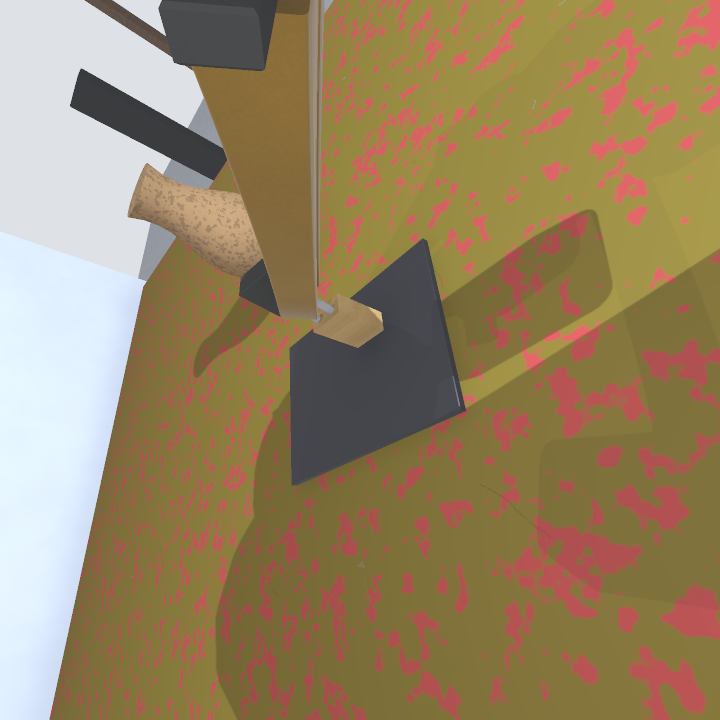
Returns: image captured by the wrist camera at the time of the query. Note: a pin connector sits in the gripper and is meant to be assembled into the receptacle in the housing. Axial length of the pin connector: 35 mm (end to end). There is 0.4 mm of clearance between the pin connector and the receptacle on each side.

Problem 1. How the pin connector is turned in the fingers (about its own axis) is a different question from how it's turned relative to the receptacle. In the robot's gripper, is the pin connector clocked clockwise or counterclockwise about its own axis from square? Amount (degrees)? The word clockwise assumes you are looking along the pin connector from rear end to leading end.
6° counterclockwise

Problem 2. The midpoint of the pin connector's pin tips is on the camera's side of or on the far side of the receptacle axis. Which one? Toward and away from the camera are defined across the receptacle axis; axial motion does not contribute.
Camera's side

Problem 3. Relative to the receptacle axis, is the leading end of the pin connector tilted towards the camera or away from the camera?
Away

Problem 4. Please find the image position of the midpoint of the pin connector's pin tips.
(324, 314)

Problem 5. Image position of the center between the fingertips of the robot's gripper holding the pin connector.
(300, 298)

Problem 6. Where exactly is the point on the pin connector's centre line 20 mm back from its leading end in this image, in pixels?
(286, 293)

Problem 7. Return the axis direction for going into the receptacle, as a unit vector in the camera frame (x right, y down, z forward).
[0.77, 0.26, 0.59]

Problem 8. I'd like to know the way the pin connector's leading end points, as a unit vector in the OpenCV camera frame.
[0.68, 0.35, 0.65]

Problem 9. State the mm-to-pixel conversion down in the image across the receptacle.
2.4

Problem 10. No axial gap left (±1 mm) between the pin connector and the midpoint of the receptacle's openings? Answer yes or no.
Yes

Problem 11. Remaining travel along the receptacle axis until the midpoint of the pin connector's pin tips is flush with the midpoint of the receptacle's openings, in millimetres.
0.9 mm

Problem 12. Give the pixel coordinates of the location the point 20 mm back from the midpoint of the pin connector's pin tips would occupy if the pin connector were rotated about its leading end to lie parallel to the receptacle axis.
(282, 298)

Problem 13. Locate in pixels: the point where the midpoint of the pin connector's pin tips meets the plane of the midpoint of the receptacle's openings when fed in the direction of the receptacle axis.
(326, 315)
